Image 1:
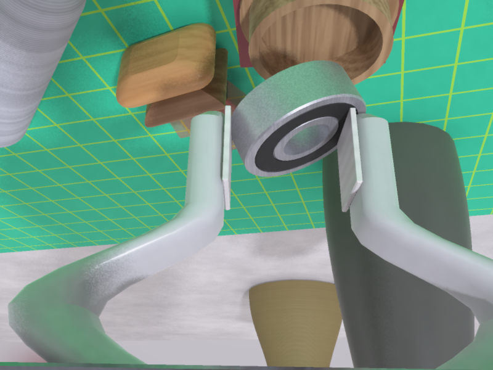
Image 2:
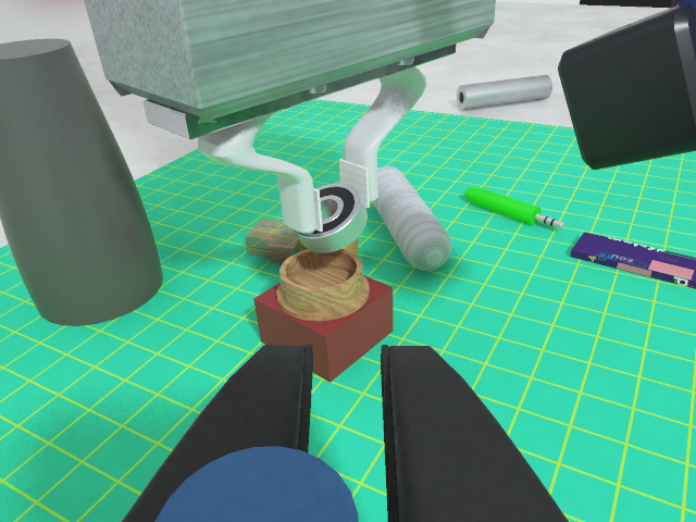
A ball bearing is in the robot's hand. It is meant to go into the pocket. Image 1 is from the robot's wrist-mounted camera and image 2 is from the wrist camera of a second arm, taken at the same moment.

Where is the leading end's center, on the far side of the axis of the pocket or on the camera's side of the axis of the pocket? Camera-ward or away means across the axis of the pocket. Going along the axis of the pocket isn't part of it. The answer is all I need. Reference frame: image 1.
Camera's side

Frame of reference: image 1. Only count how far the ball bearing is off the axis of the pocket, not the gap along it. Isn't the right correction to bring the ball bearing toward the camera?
No

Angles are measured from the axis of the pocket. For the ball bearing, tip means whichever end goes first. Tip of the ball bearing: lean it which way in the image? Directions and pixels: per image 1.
Right

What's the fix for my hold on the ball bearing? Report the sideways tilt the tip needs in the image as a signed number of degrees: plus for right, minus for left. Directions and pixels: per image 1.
24°

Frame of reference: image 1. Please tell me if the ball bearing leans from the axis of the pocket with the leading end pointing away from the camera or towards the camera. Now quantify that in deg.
Towards, 4°

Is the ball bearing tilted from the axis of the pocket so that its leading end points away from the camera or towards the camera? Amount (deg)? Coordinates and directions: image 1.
Towards, 4°

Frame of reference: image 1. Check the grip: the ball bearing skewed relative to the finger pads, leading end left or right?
Left
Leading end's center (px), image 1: (288, 107)
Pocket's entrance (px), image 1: (319, 50)
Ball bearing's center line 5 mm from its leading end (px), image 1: (300, 128)
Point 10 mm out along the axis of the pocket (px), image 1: (322, 92)
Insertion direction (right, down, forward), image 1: [0.02, -0.90, 0.43]
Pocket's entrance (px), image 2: (321, 267)
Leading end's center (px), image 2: (333, 225)
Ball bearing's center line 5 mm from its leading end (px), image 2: (327, 215)
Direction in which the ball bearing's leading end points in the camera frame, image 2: [0.35, 0.59, 0.73]
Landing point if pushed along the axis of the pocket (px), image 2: (335, 260)
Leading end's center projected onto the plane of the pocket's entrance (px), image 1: (286, 48)

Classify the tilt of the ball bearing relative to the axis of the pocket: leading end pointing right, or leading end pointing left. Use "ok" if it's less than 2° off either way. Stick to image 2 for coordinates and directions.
Right
